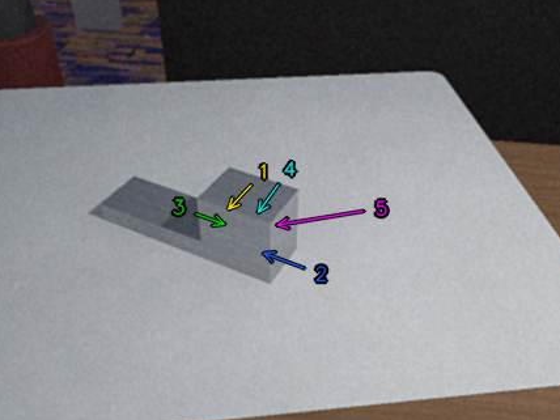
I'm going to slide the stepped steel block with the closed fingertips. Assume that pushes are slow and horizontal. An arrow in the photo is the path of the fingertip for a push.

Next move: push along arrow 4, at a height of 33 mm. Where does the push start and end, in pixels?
From [278, 184] to [258, 211]

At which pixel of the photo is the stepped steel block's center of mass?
[221, 221]

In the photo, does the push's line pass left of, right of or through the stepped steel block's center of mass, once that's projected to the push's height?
Right of it

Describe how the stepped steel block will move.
It slides, and turns clockwise by about 15° (seen from above).
